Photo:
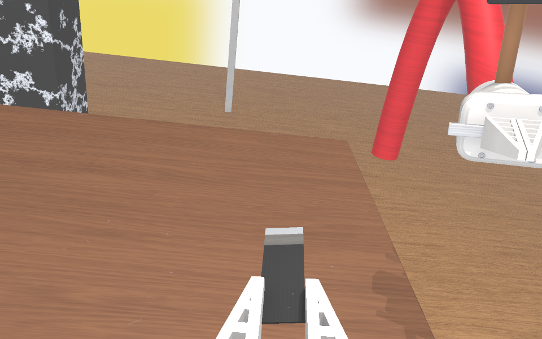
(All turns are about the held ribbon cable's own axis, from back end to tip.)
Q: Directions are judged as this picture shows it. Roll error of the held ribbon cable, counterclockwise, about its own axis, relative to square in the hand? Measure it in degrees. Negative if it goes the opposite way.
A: +5
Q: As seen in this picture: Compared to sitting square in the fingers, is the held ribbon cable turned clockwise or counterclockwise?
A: counterclockwise
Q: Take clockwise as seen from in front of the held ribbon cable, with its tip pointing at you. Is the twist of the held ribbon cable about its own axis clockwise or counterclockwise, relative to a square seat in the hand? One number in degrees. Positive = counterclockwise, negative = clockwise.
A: -5
